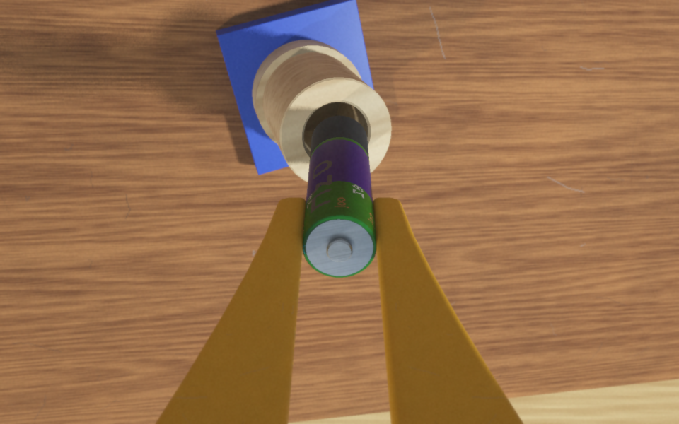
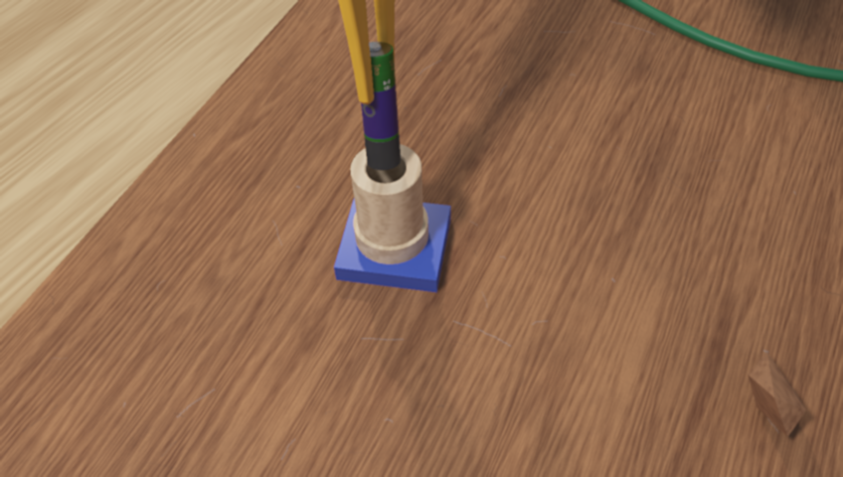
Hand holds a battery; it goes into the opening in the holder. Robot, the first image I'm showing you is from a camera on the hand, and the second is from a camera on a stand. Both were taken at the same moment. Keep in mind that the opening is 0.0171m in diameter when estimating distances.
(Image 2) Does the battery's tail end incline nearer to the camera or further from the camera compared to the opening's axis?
further
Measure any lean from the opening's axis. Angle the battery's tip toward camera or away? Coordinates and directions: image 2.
away
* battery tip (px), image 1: [339, 141]
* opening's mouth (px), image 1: [336, 134]
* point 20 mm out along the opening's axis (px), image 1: [355, 159]
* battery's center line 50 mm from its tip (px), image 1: [339, 248]
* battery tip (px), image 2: [383, 161]
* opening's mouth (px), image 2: [386, 167]
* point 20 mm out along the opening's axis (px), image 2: [383, 132]
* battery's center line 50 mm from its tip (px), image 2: [374, 48]
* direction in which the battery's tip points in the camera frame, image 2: [0.04, 0.79, 0.61]
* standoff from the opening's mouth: 3.2 mm
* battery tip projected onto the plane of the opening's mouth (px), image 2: [384, 166]
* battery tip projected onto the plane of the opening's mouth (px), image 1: [336, 137]
